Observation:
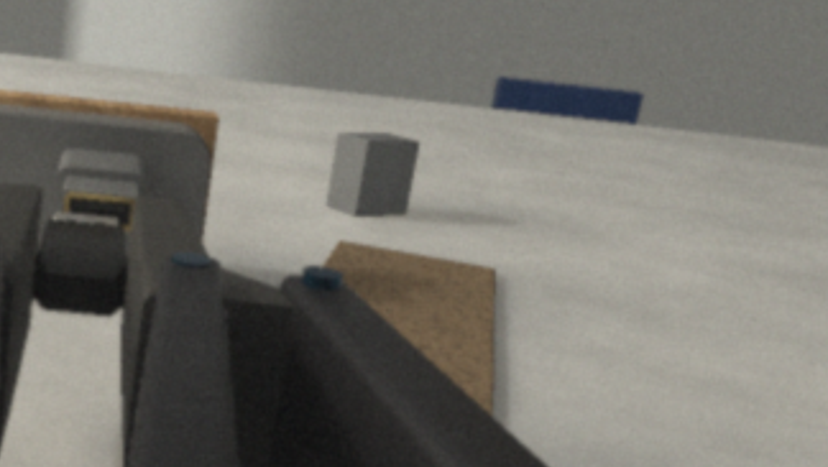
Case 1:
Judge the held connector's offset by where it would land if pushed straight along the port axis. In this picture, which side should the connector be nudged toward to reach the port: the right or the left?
It should be nudged toward the right.
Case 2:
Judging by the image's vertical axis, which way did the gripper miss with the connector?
Down
